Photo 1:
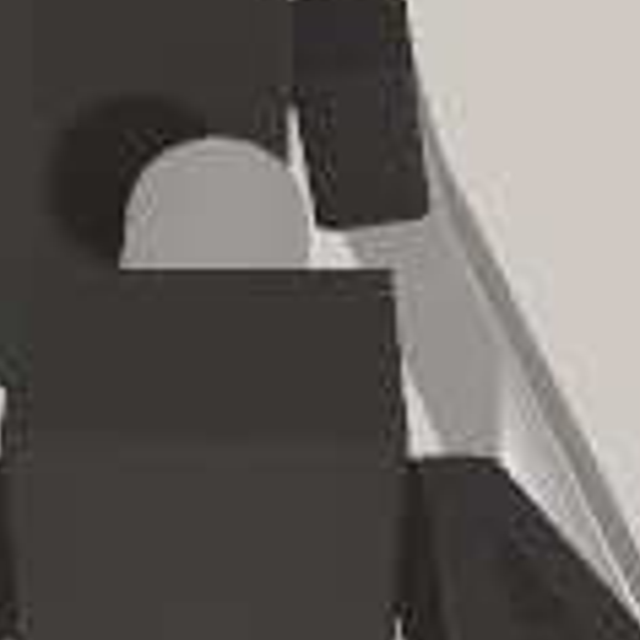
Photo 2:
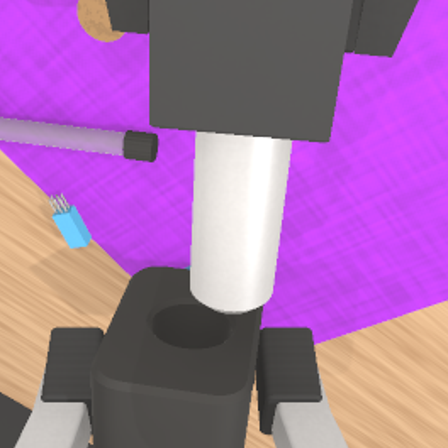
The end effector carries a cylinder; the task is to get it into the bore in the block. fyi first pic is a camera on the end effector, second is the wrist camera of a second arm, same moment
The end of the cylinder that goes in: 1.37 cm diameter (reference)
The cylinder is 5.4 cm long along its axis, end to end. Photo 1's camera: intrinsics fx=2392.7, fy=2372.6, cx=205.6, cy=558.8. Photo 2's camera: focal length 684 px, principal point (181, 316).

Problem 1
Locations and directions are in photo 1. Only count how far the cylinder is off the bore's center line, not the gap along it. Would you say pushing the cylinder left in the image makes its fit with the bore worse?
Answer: No
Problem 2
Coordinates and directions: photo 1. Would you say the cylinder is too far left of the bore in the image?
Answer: No
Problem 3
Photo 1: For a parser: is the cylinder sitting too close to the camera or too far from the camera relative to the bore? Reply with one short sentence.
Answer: It is too close to the camera.
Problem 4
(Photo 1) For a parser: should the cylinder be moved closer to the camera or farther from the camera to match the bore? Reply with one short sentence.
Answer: It should be moved farther from the camera.
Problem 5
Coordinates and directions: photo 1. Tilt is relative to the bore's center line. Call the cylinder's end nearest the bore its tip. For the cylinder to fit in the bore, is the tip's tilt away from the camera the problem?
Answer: No
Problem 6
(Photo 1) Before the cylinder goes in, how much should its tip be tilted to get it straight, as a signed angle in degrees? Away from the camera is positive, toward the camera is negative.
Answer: +3°
